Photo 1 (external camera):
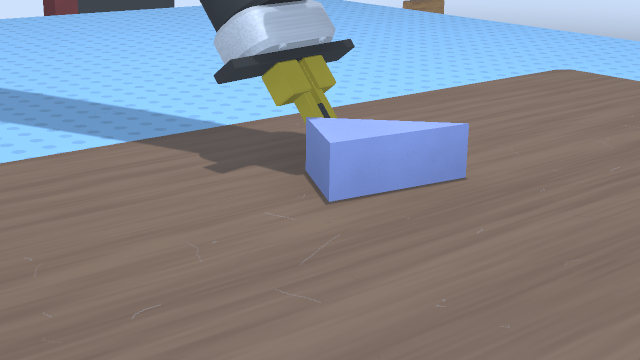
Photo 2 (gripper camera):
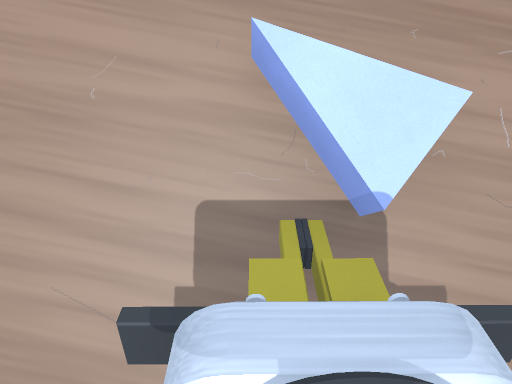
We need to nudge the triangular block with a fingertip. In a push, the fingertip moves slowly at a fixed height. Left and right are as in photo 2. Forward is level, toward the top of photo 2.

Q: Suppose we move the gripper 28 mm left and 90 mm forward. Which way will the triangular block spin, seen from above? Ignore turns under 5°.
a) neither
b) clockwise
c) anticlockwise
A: a

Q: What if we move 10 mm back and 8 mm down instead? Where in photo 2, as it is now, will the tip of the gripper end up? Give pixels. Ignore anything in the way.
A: [298, 254]

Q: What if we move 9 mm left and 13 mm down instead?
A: [273, 230]

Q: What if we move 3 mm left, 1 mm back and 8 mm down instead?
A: [290, 232]
